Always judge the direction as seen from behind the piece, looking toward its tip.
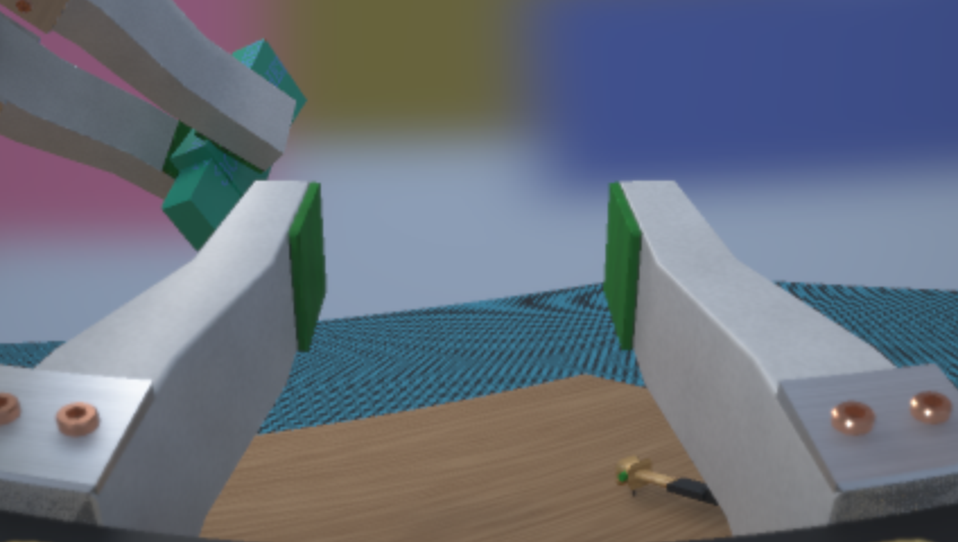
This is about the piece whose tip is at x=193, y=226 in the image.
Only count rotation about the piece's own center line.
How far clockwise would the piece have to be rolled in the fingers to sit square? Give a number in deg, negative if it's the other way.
20.4
